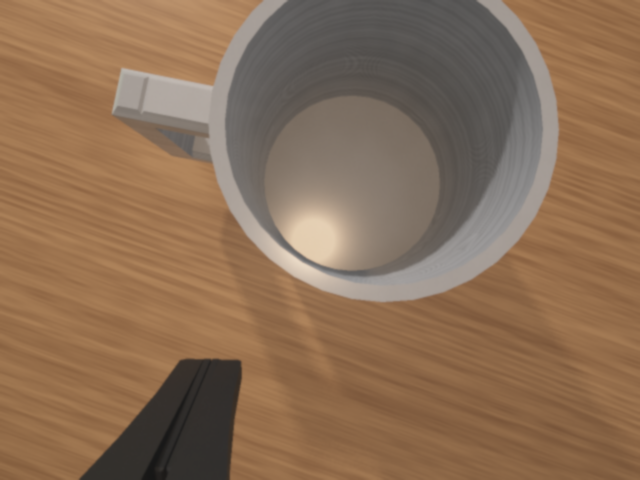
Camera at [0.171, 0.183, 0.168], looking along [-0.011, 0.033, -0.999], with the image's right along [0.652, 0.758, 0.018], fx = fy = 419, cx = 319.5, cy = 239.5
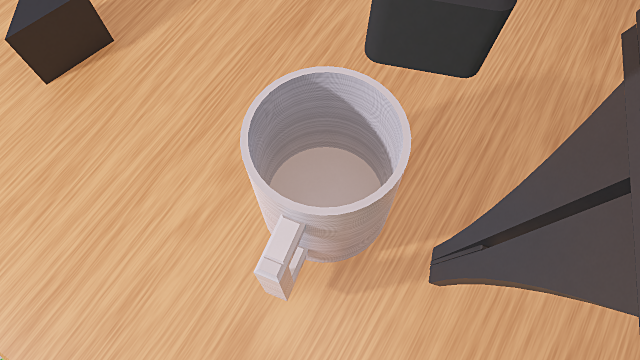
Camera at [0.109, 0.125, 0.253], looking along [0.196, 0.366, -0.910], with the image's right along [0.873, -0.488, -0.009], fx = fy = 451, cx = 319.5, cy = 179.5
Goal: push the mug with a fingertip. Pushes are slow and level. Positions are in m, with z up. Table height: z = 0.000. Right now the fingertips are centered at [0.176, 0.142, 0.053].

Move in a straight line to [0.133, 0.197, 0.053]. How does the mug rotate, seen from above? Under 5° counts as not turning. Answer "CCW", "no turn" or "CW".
CW

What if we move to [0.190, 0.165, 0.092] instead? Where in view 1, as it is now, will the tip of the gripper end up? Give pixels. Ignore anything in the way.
[303, 401]

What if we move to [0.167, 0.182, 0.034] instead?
[302, 247]

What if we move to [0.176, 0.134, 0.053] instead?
[187, 386]

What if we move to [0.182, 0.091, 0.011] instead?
[143, 438]

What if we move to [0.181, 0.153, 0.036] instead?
[262, 340]
